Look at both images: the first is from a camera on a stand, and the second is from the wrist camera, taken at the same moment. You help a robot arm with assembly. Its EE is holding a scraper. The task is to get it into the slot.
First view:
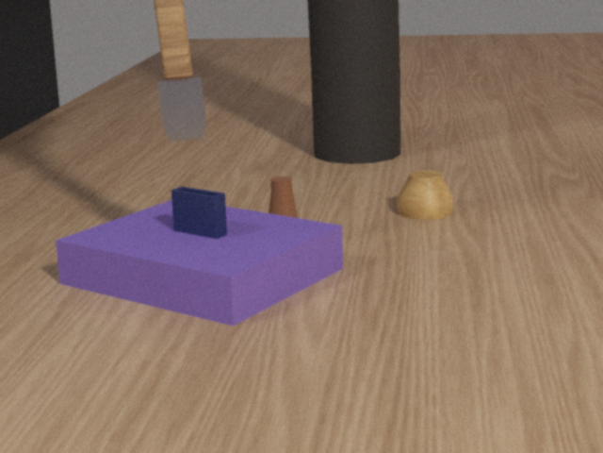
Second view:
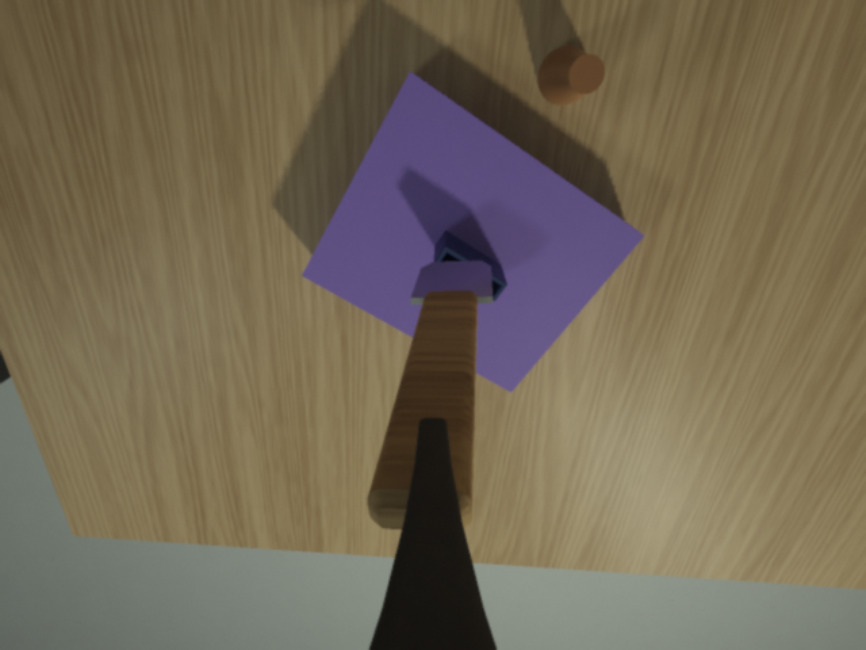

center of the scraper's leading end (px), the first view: [187, 139]
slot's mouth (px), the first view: [197, 191]
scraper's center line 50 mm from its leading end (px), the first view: [175, 54]
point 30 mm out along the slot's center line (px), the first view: [194, 140]
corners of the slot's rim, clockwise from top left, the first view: [175, 189], [182, 187], [220, 193], [214, 195]
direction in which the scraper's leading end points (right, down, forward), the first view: [0.10, 0.95, 0.28]
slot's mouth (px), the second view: [470, 274]
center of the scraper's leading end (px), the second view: [457, 262]
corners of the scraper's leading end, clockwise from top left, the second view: [432, 262], [481, 260], [481, 263], [432, 264]
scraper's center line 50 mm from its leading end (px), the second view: [448, 320]
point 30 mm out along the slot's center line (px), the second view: [474, 301]
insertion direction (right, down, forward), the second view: [0.02, -0.45, 0.89]
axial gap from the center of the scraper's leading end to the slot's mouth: 27.7 mm
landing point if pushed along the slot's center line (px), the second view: [455, 241]
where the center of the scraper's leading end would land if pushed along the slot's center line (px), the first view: [189, 185]
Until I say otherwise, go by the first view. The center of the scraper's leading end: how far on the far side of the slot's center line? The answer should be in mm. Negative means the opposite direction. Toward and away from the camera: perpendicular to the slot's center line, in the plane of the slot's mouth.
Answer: 15.9
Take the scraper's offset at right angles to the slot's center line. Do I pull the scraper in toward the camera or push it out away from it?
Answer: Pull it in toward the camera, 15.9 mm.
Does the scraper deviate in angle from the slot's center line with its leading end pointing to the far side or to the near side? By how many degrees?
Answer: near side, 0.6°
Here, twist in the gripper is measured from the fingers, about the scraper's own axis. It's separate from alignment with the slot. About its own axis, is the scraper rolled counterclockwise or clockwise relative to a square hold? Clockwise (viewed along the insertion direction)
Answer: counterclockwise
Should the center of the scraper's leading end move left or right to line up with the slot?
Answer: right
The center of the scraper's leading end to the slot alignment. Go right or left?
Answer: right
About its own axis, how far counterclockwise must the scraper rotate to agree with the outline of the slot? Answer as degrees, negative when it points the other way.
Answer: -35.4
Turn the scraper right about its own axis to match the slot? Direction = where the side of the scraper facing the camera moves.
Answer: no
